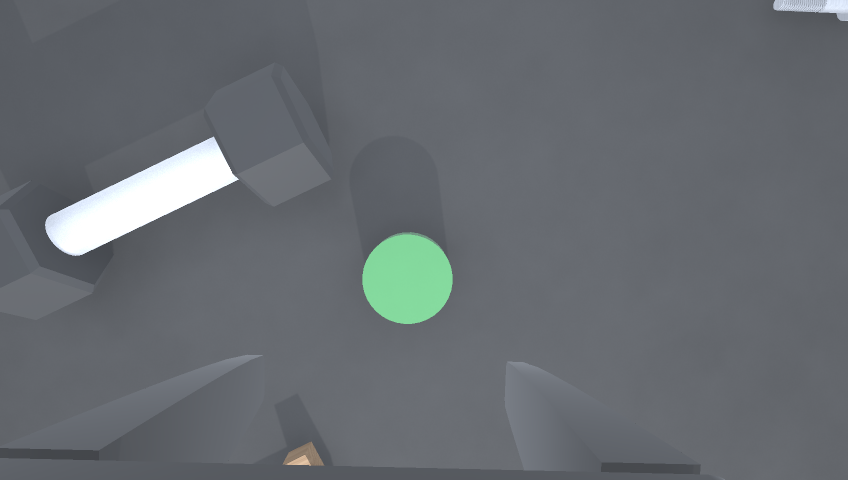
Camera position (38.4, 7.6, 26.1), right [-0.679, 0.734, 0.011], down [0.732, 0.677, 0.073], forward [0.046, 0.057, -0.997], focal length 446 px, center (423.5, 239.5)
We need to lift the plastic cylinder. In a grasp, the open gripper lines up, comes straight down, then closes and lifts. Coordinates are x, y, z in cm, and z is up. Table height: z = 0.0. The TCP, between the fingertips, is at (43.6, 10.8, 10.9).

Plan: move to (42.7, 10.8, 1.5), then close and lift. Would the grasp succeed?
Yes.

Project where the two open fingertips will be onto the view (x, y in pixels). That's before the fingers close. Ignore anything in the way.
(334, 301) and (484, 305)

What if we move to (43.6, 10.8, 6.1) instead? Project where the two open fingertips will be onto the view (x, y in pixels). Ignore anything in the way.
(300, 336) and (485, 341)

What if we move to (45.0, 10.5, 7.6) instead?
(265, 364) and (463, 369)

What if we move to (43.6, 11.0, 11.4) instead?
(263, 386) and (511, 392)

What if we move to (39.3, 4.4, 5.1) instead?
(266, 172) and (446, 178)

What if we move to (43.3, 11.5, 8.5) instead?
(302, 359) and (510, 365)

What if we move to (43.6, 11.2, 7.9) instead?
(297, 355) and (498, 360)

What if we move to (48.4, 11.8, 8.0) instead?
(231, 447) and (430, 452)

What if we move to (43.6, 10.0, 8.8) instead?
(268, 342) and (480, 348)
